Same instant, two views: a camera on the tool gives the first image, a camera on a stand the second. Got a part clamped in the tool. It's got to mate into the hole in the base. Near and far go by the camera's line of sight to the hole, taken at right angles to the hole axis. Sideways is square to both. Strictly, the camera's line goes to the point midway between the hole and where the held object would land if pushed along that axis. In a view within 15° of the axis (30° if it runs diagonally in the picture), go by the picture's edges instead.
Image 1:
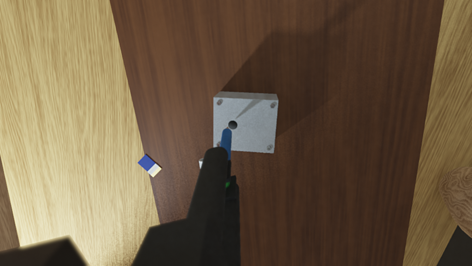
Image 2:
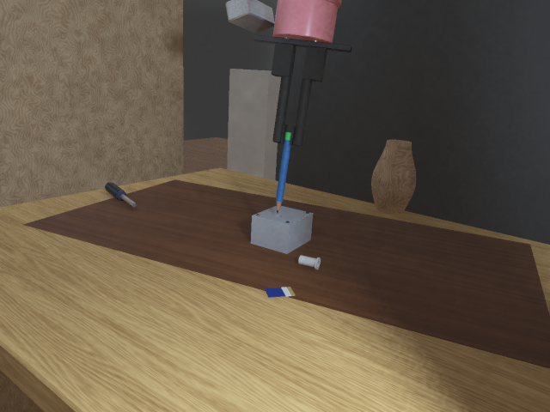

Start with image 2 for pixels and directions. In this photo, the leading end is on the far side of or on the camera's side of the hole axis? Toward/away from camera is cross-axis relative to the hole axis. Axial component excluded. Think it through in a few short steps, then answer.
Image 2: leading end at (277, 213), hole at (278, 216)
Image 1: leading end at (227, 127), hole at (232, 125)
Let g be the gap along the axis, d the offset away from image 2's camera, and s the offset to the right in image 2
s ≈ -1.3 mm
In image 2 it looks 3.4 mm out along the axis: 0.95 g + 0.31 d = 3.4
In image 1 it looks 3.9 mm out along the axis: 0.31 g - 0.74 d + 0.6 s = 3.9
Solving: g = 5.0 mm, d = -4.2 mm
=> Camera's side

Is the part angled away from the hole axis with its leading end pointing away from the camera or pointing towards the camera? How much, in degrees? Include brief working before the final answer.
If it were straight, the part would be seen about 72° from end-on
It's seen about 77° from end-on
Its rear end leans 77 - 72 = 5° away from the camera, so its leading end points towards the camera
=> Towards, 5 degrees

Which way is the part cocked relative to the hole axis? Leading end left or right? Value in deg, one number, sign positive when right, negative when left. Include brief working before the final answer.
Leading end at (277, 213)
50 mm back along its center line: (283, 174)
If it were straight, that would be at (279, 174)
The difference has a component of 3.2 px right
At about 0.82 px/mm, that's 3.2 / 0.82 = 3.9 mm
Its rear end leans asin(3.9 / 50) = 4° that way, so its leading end points left
=> -4

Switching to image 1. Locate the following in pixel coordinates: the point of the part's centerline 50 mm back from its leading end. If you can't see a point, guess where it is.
(225, 147)

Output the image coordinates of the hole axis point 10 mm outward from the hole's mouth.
(231, 127)

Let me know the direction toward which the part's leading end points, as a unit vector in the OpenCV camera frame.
[0.00, -0.35, 0.94]

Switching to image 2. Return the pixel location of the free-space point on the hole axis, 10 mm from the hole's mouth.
(278, 208)

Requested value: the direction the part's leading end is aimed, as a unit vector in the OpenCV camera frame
[-0.14, 0.97, 0.22]

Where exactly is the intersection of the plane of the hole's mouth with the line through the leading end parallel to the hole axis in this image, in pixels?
(277, 217)

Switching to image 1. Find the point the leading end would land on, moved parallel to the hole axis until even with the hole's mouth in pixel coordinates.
(228, 125)

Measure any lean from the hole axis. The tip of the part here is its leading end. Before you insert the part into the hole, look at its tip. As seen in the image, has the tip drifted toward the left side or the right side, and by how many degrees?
The left side, 6 degrees

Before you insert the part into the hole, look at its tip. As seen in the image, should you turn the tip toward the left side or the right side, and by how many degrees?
The right side, 6 degrees
